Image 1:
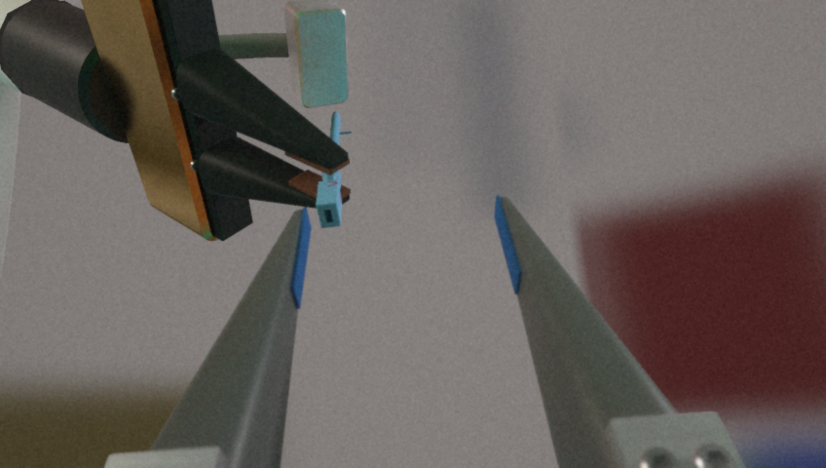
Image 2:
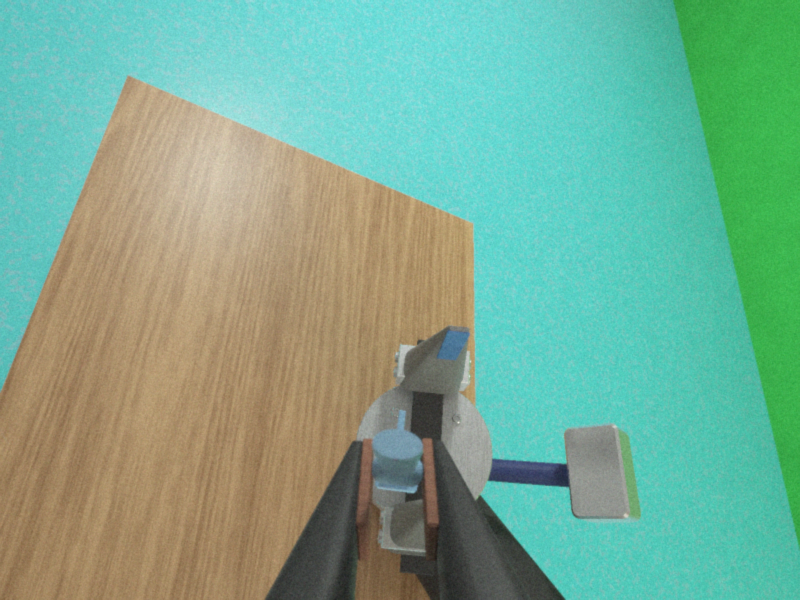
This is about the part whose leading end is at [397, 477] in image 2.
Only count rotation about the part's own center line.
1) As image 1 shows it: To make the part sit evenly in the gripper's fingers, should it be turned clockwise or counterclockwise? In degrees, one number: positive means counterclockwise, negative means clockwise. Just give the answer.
-7
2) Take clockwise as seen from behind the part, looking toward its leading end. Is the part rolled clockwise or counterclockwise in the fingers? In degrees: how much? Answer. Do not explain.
Clockwise, 7°
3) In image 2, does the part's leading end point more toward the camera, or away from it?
Away
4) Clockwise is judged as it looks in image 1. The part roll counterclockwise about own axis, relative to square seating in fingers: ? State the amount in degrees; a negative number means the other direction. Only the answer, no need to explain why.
+7
